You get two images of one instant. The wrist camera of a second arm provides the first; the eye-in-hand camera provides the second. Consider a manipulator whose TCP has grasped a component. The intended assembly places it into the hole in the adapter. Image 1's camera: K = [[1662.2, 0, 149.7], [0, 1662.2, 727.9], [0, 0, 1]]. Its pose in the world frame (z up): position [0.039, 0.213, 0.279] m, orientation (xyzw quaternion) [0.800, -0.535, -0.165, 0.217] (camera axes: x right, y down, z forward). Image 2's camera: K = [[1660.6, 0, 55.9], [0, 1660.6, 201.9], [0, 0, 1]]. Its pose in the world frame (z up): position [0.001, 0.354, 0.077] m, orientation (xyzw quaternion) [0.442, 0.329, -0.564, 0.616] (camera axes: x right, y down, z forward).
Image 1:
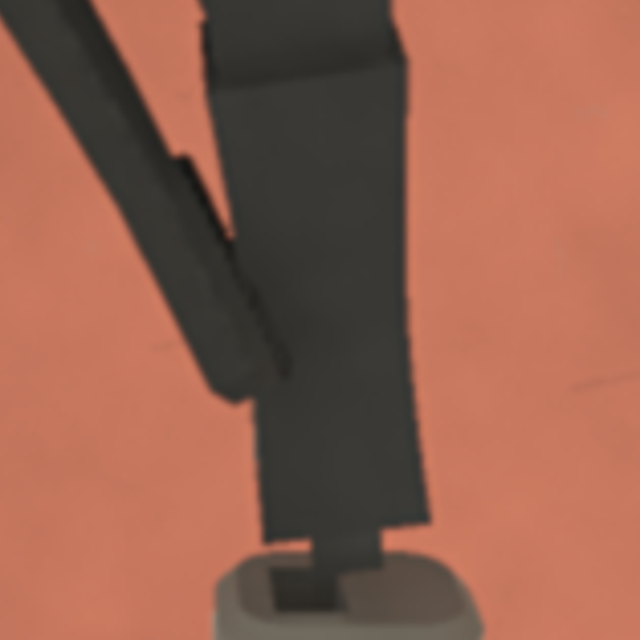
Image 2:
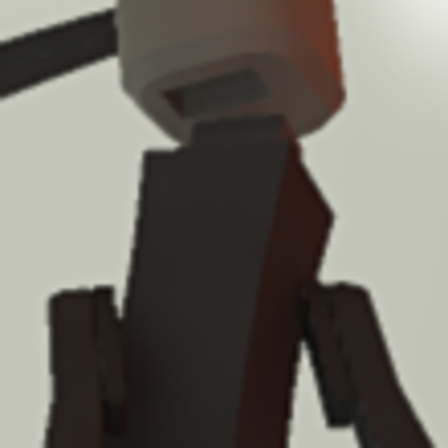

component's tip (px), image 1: x=343, y=543
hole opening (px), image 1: x=307, y=589
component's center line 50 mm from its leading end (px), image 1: x=296, y=21
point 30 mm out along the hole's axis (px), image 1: x=322, y=283
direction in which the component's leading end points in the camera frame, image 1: [0.15, 0.76, 0.64]
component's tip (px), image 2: x=249, y=133
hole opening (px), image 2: x=216, y=93
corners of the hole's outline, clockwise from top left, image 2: x=158, y=92, x=252, y=66, x=274, y=95, x=183, y=119
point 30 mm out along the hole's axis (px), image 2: x=236, y=340
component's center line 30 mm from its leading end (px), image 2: x=204, y=371
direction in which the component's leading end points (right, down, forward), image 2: [0.21, -0.85, 0.48]
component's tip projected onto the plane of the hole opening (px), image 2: x=246, y=102
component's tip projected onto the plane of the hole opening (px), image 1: x=341, y=580
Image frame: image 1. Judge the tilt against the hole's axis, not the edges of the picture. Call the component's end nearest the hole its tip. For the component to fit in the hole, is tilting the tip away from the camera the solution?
No
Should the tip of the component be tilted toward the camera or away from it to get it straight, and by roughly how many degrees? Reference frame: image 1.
Toward the camera, 12°
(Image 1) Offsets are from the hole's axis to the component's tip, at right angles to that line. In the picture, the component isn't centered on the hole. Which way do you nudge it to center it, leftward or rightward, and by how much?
Leftward, 3.3 mm
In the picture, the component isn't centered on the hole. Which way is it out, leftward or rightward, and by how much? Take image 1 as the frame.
Rightward, 3.3 mm
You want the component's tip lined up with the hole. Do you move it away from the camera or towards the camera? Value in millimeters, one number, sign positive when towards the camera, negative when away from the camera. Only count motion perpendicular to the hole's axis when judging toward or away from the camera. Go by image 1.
2.6
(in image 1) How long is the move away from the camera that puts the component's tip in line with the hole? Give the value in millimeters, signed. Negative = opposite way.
-2.6
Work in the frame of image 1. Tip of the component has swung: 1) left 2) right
2
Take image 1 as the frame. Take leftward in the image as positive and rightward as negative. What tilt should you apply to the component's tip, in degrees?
7°
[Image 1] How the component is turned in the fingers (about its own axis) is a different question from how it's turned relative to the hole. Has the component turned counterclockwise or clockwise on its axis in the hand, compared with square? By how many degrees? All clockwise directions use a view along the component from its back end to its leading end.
counterclockwise, 27°
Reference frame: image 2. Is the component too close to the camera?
No.
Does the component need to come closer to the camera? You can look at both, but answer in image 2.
Yes.
